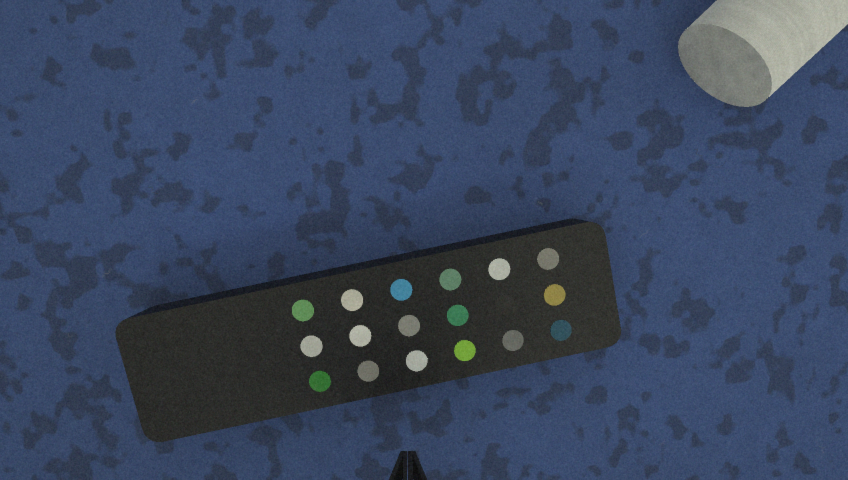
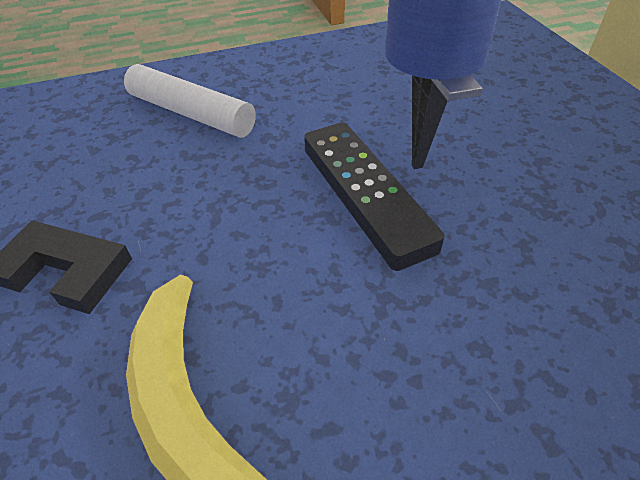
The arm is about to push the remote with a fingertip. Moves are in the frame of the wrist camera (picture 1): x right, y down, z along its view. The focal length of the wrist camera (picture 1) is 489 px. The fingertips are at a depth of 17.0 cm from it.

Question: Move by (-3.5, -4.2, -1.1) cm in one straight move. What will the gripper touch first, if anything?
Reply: The remote
